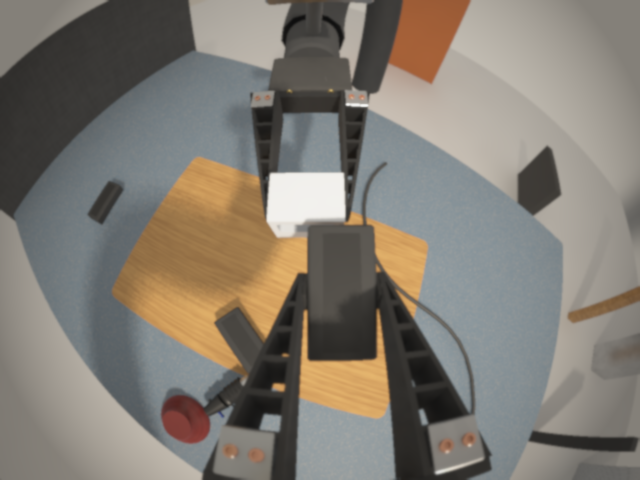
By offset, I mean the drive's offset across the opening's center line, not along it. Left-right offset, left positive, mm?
-19.8 mm
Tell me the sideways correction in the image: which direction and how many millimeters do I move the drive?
Left, 19.8 mm
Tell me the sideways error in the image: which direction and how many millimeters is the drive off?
Right, 19.8 mm
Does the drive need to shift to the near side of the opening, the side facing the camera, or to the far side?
far
